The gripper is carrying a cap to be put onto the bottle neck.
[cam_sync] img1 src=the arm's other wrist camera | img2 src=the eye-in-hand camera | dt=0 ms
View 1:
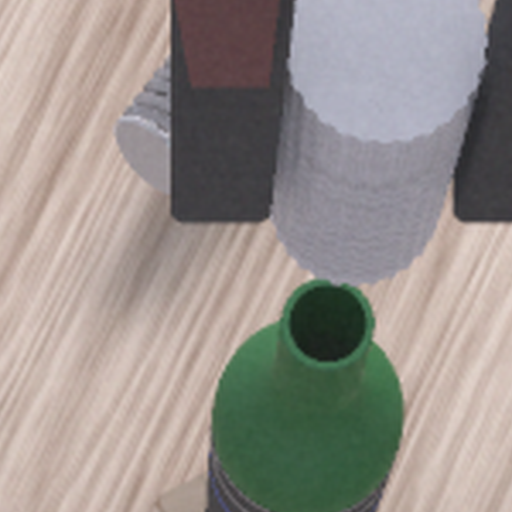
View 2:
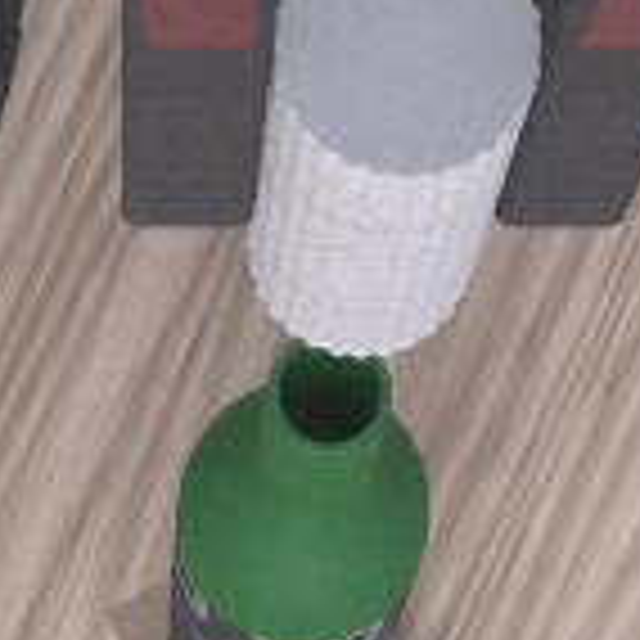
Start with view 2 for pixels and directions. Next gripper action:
It's lined up and straight, so slide it straight on.
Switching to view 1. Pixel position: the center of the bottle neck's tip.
(327, 323)
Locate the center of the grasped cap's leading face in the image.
(354, 200)
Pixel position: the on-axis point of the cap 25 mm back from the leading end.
(381, 64)
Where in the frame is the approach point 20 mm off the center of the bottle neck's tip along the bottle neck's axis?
(343, 246)
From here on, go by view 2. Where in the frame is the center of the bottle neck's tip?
(329, 392)
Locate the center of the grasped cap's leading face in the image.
(360, 243)
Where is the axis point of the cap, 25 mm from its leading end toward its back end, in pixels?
(401, 71)
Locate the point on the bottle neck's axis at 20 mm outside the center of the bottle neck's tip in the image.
(351, 294)
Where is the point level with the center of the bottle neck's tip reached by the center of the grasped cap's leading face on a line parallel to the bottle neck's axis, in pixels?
(327, 396)
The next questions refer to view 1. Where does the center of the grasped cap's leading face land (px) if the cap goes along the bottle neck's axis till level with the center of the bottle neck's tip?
(329, 320)
